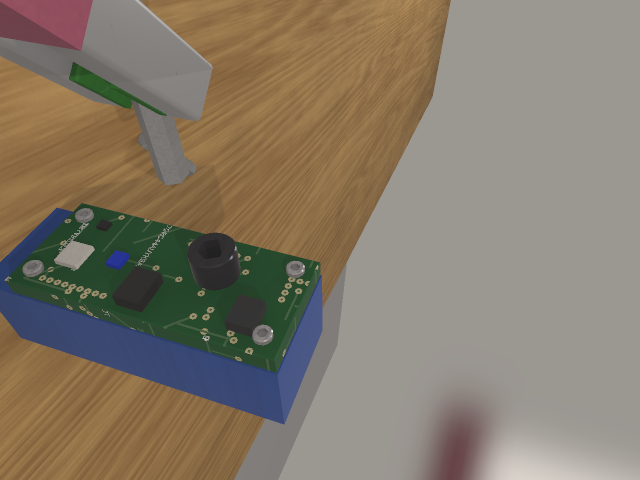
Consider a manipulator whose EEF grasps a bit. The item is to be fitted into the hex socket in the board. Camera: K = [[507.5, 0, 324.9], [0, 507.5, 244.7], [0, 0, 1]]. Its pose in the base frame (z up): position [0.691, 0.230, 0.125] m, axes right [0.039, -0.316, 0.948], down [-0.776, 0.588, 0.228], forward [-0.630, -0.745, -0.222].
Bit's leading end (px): [174, 176]

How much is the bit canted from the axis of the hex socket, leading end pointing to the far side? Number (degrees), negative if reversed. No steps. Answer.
1.6

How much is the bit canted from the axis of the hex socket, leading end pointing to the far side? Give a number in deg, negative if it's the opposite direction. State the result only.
1.6

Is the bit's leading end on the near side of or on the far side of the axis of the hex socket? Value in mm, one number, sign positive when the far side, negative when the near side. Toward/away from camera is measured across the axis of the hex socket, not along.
-1.3

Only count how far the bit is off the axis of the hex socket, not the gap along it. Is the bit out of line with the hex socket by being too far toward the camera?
Yes
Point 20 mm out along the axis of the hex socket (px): [197, 191]

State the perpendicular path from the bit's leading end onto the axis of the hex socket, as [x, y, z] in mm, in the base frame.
[0.5, -3.6, 2.6]
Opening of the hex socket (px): [211, 248]

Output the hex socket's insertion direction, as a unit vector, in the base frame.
[-0.99, -0.13, 0.00]
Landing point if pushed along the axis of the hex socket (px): [196, 256]
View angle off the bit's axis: 51.7°

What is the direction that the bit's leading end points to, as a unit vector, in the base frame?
[-0.99, -0.17, 0.00]
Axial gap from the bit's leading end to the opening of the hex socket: 26.4 mm
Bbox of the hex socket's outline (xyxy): [197, 239, 225, 258]
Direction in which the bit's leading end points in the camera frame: [0.02, 0.66, 0.75]

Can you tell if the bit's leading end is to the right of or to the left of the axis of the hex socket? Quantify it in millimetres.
4.3 mm left

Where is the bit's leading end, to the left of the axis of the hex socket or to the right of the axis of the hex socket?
Left
